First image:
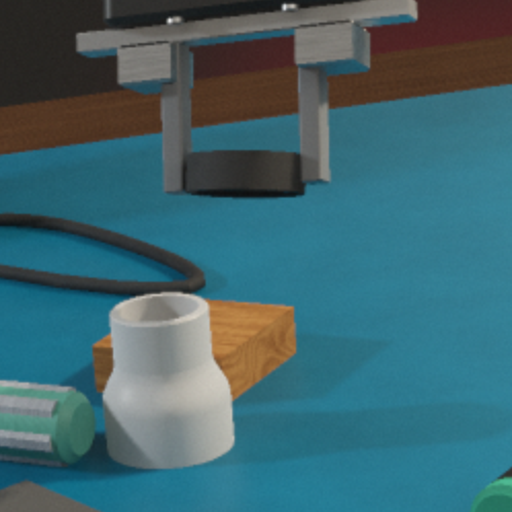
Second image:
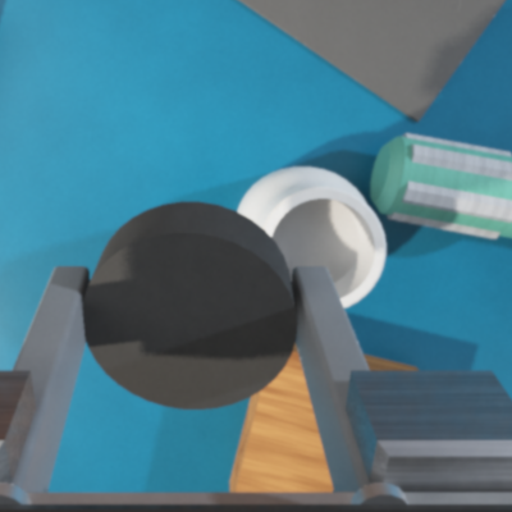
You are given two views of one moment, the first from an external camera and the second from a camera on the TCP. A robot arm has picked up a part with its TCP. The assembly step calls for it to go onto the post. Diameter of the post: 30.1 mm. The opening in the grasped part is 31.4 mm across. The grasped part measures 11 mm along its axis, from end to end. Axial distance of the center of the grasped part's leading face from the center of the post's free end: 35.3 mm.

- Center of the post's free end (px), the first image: (158, 308)
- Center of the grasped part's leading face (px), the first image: (245, 194)
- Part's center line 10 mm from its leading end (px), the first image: (246, 160)
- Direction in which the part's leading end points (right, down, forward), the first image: [-0.03, 1.00, 0.07]
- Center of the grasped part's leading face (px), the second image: (192, 288)
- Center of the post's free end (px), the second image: (322, 250)
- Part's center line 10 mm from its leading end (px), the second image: (188, 322)
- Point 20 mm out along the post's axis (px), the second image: (339, 264)
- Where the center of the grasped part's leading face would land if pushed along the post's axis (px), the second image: (200, 258)
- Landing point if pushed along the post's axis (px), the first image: (253, 306)

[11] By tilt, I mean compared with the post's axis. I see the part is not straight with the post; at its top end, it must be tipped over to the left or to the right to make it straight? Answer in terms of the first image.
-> It must be tipped to the left.

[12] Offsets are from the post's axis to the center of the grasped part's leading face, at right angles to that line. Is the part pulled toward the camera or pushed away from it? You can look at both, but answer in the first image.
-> pulled

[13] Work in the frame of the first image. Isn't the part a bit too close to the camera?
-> Yes

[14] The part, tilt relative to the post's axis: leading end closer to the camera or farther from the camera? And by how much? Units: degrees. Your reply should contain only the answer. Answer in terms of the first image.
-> Closer, 20 deg

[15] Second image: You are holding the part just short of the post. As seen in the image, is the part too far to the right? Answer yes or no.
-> No
